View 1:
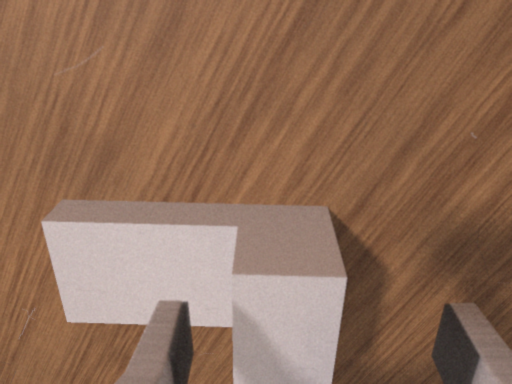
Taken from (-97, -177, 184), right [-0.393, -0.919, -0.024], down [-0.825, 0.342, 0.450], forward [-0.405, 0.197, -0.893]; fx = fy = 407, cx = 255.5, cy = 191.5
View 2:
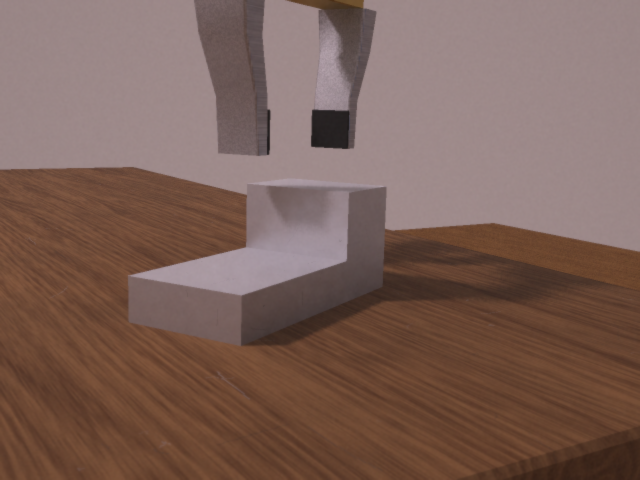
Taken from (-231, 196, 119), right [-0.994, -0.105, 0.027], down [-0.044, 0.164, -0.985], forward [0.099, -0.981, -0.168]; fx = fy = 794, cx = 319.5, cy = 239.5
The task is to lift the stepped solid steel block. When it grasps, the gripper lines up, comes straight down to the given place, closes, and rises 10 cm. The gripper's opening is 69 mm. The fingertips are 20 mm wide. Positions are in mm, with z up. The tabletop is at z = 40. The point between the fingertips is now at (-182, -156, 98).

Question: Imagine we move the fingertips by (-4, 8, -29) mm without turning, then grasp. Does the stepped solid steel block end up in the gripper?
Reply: Yes.

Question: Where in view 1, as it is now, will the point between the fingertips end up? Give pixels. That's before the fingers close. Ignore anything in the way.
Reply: (286, 280)

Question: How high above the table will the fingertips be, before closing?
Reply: 29 mm

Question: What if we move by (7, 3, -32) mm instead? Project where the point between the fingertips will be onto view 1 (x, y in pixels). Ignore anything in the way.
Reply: (289, 247)

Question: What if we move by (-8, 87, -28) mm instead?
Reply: (102, 350)

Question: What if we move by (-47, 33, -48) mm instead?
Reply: (268, 340)

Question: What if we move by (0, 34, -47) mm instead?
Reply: (220, 264)
